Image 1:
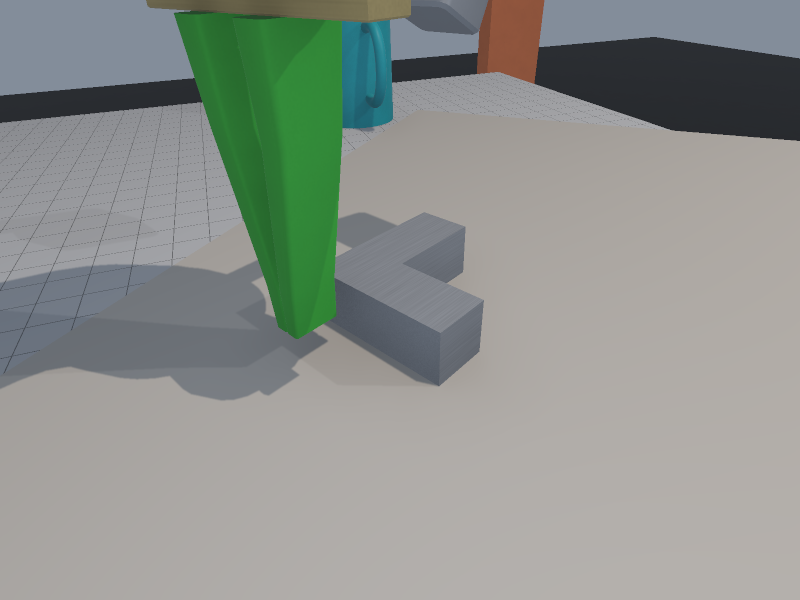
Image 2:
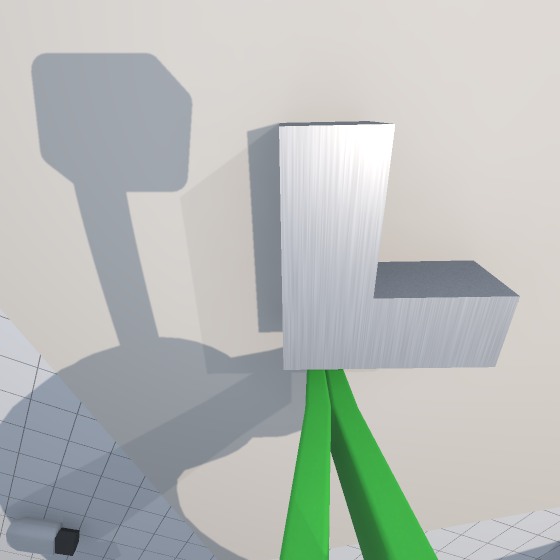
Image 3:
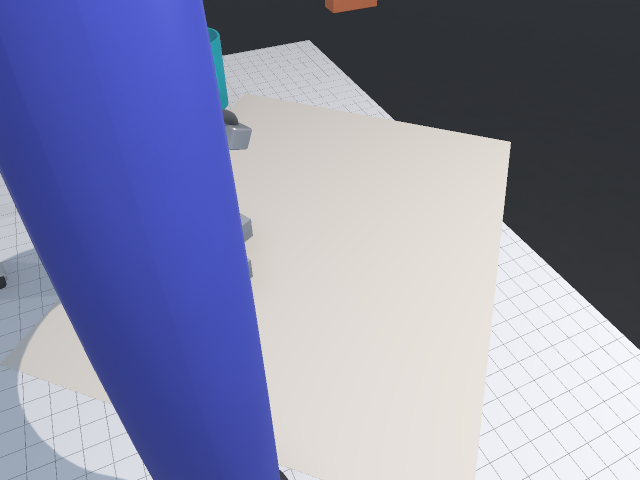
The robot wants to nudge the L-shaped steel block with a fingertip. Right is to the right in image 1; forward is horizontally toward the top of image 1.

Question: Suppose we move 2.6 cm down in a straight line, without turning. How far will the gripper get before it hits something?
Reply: About 1.6 cm
